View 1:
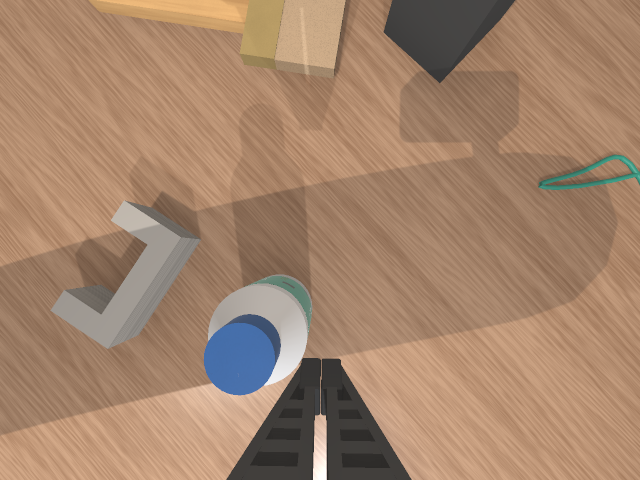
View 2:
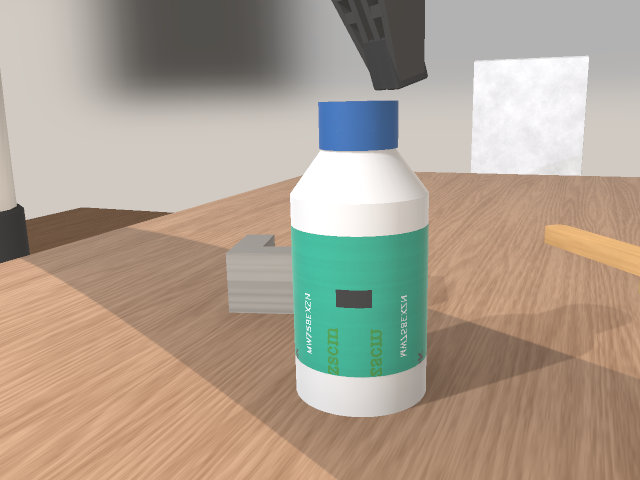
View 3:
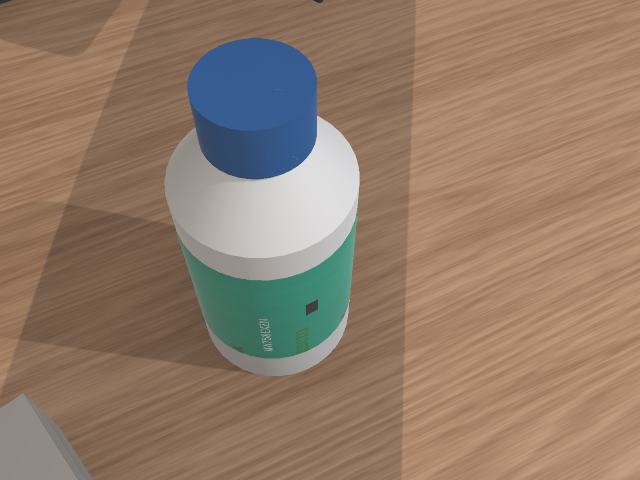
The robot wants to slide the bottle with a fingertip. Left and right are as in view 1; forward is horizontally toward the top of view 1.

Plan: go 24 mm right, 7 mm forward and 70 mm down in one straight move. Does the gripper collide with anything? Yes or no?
No
